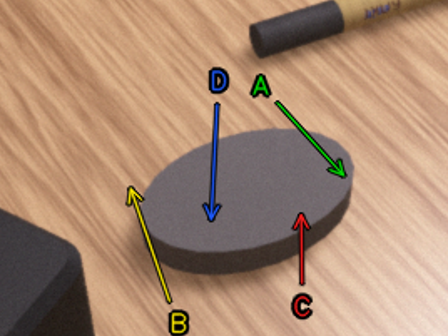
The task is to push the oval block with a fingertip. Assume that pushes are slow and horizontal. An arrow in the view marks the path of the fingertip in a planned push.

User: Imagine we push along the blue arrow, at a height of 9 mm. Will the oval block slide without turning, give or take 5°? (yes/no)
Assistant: no

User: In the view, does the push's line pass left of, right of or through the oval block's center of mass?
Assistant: Left of it

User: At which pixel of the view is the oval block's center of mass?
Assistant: (248, 199)
